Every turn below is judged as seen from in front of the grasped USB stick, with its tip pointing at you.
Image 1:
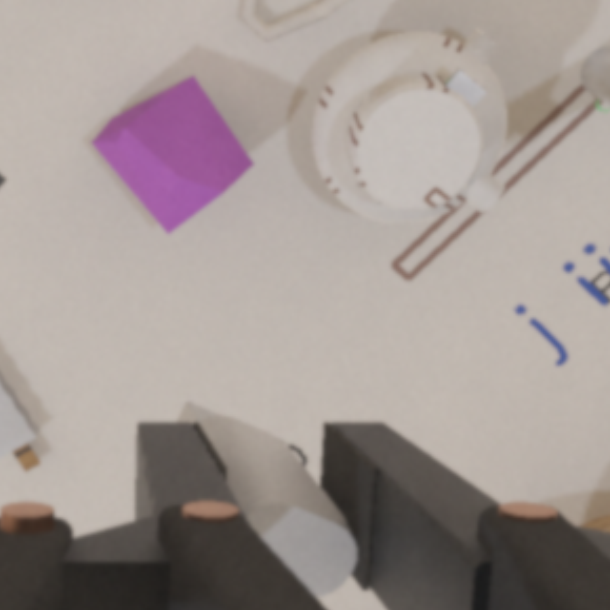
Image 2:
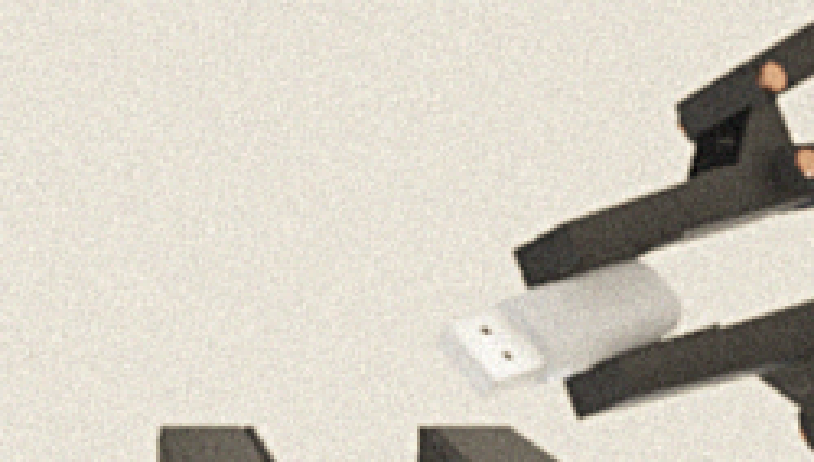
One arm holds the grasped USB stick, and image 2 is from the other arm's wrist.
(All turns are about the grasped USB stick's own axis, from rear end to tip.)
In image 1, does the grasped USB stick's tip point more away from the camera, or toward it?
away
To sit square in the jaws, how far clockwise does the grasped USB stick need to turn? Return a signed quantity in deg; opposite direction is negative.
24
